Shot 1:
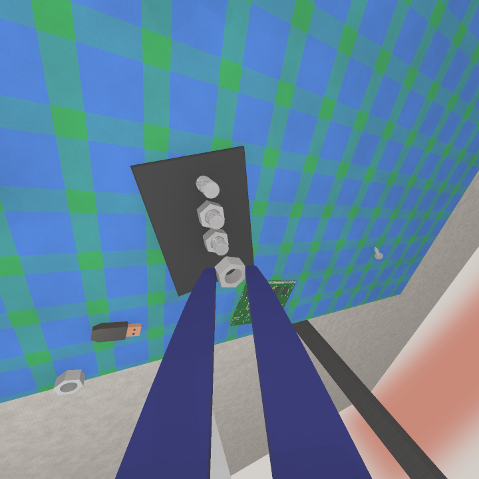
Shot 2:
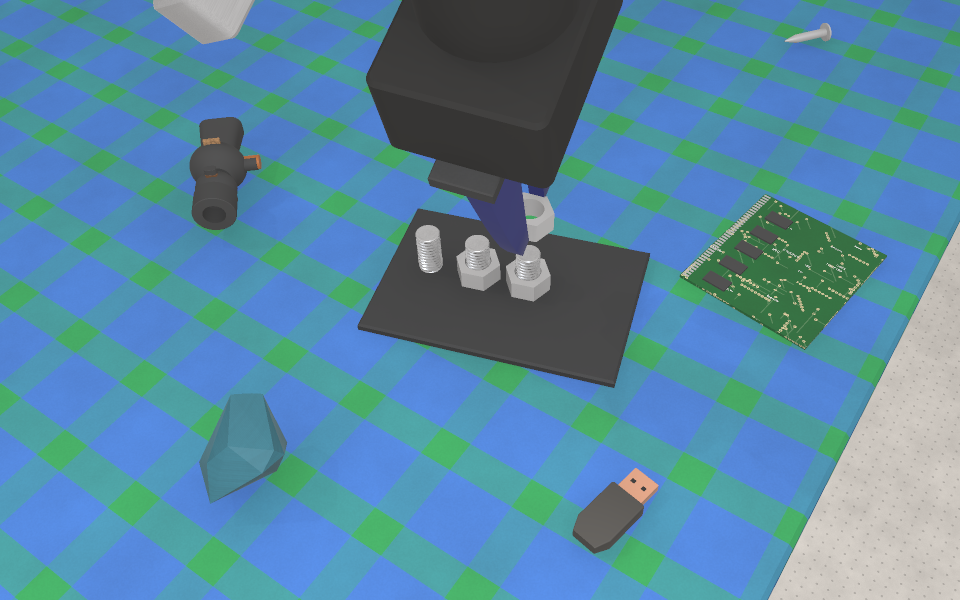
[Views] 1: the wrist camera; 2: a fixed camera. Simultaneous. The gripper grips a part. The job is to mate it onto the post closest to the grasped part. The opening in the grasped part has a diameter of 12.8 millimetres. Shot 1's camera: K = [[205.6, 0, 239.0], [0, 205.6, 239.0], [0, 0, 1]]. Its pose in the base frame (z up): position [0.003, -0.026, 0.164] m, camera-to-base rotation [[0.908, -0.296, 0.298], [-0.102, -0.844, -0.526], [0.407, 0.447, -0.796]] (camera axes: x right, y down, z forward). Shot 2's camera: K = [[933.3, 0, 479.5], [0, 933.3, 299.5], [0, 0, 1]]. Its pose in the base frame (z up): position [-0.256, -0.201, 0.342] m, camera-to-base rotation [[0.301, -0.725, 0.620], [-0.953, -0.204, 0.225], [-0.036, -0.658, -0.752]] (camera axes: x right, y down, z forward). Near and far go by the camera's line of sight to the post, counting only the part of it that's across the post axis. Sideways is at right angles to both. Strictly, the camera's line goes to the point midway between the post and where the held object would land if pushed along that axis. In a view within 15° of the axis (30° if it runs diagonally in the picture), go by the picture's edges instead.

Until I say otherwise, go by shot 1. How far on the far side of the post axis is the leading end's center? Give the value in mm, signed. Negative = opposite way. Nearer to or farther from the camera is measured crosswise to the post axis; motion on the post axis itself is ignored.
0.3
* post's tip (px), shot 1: (222,249)
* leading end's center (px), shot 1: (227,267)
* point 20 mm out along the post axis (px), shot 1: (231,262)
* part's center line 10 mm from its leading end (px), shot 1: (233,276)
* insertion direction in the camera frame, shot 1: [-0.41, -0.45, 0.80]
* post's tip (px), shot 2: (528,253)
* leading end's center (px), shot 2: (529,225)
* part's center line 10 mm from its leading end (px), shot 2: (529,209)
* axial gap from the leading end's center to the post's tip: 22.1 mm
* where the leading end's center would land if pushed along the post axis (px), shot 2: (529,259)
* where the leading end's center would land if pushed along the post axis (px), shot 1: (218,252)
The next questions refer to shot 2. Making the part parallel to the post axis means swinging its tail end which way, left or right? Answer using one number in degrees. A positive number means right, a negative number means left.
-1
